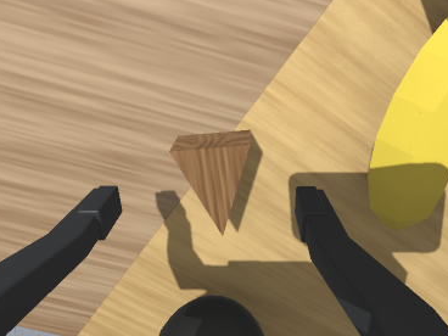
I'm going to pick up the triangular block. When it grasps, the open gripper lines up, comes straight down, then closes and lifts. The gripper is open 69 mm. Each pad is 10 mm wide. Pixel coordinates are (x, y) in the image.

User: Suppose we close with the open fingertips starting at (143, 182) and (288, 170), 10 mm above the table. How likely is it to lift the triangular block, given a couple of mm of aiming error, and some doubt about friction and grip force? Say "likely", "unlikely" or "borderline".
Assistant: likely
